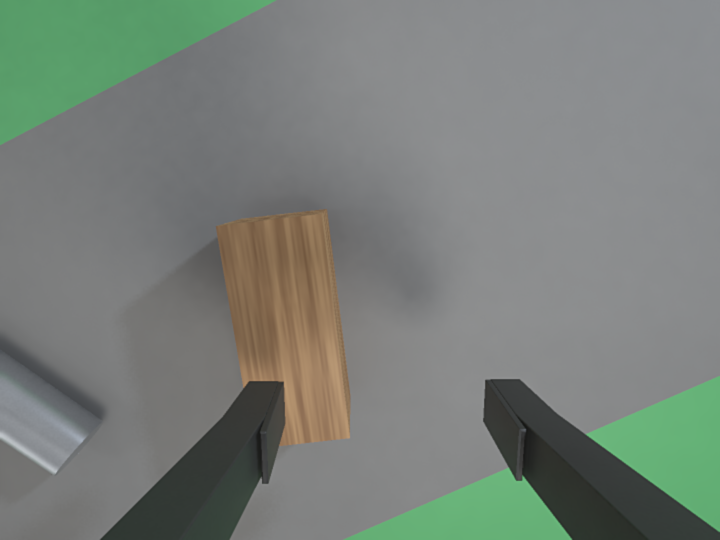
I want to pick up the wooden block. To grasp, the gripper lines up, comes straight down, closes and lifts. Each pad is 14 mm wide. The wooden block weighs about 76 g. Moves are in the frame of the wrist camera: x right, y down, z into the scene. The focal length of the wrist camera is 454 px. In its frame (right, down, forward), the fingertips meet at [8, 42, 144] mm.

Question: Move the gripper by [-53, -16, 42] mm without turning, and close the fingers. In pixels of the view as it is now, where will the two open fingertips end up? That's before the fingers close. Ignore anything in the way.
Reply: [171, 332] and [326, 331]

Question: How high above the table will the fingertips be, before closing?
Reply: 22 mm

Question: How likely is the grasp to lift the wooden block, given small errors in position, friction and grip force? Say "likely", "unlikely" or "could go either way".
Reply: unlikely

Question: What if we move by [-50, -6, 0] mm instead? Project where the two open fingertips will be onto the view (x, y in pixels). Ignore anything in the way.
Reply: [125, 384] and [325, 382]

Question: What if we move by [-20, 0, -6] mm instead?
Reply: [213, 408] and [421, 406]

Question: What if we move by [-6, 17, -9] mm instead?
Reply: [258, 469] and [470, 467]
